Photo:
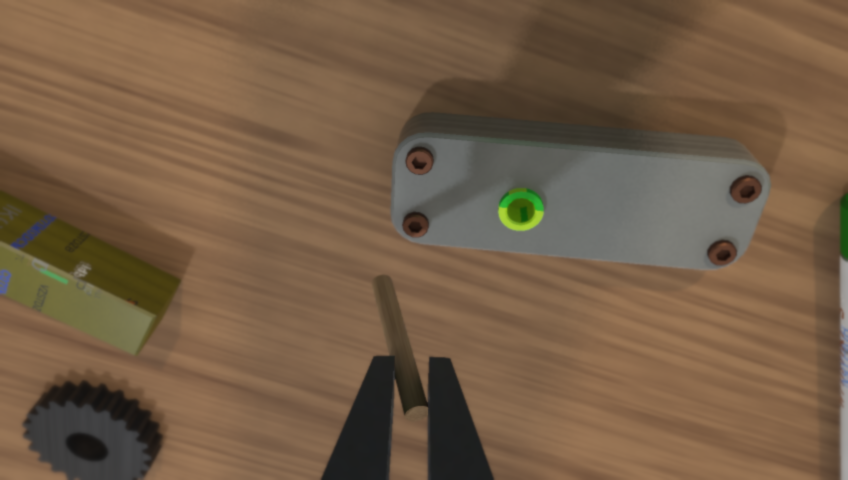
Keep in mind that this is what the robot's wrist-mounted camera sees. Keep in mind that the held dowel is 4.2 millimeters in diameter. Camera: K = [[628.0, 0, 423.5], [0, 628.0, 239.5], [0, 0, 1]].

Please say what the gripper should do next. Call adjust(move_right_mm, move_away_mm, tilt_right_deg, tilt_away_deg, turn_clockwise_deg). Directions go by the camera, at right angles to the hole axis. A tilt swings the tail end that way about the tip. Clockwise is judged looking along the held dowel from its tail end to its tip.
adjust(26.7, -12.5, -18, -9, 0)
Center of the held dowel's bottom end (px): (381, 282)
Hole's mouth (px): (521, 211)
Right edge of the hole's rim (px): (535, 212)
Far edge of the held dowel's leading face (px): (381, 289)
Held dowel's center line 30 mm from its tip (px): (415, 408)
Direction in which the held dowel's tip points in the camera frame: [-0.24, -0.64, 0.73]
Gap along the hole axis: 11 mm
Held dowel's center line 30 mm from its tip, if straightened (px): (356, 392)
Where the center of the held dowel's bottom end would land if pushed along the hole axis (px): (388, 253)
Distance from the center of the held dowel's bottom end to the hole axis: 30 mm
